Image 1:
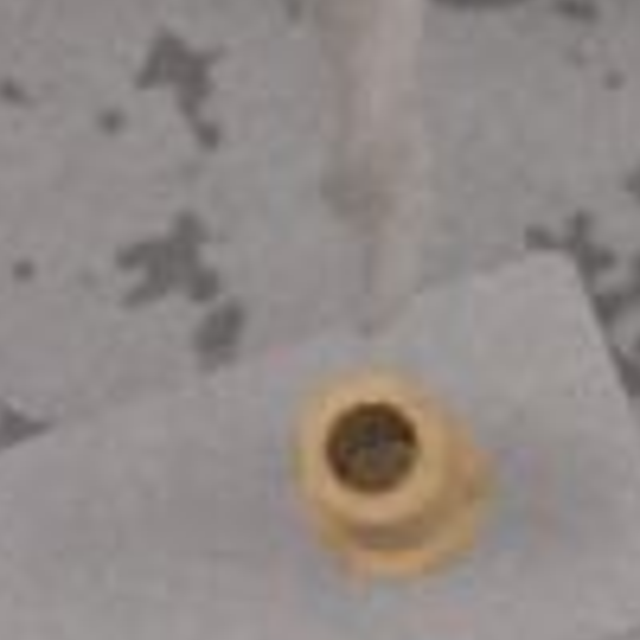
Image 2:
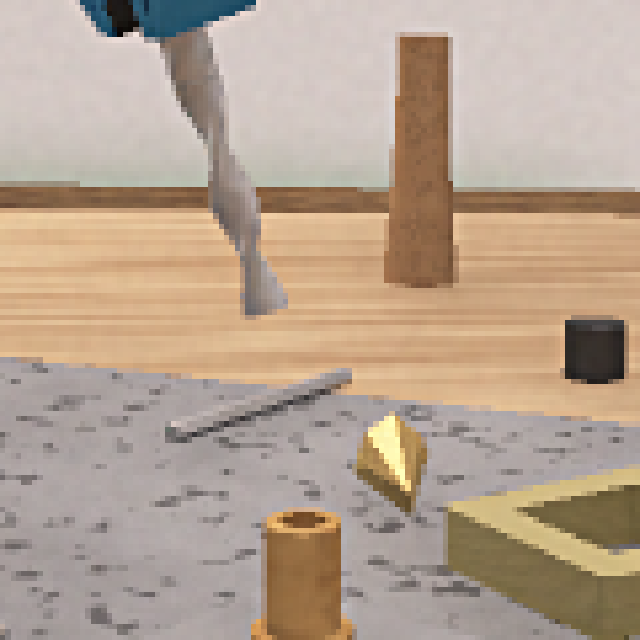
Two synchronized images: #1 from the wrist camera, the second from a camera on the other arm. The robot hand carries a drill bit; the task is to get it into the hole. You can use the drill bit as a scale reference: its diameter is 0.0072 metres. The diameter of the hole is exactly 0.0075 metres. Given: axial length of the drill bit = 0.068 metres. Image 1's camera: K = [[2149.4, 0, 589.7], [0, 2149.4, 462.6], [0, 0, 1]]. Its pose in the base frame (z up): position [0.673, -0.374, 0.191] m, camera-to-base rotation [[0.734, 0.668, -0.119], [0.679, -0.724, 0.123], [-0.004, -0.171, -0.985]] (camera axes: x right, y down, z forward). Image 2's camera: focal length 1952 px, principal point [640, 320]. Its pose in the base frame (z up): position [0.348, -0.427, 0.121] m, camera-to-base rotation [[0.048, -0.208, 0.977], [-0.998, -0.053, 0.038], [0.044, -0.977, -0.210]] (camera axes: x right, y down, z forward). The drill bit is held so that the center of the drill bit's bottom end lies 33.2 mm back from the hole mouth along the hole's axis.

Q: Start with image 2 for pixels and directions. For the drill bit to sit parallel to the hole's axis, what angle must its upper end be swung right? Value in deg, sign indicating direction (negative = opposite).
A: +15.9

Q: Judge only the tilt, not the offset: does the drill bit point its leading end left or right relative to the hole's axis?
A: Right

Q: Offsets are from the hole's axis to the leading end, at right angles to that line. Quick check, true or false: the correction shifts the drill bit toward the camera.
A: True

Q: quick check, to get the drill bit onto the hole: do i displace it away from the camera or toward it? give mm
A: toward the camera, 1.9 mm

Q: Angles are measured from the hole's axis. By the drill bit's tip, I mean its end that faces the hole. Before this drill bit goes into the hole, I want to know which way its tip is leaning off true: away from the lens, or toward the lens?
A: Away from the lens

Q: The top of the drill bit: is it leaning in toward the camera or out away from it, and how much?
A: In toward the camera, 7.4 degrees
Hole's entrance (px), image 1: [371, 448]
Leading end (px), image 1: [388, 294]
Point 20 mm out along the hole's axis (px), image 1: [341, 397]
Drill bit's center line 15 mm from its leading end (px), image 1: [374, 158]
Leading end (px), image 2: [266, 310]
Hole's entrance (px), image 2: [303, 520]
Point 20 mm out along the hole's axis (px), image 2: [304, 396]
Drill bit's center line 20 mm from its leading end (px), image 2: [229, 189]
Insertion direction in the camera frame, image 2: [-0.04, 0.98, 0.21]
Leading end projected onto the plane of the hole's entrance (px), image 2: [266, 516]
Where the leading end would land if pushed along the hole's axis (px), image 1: [428, 398]
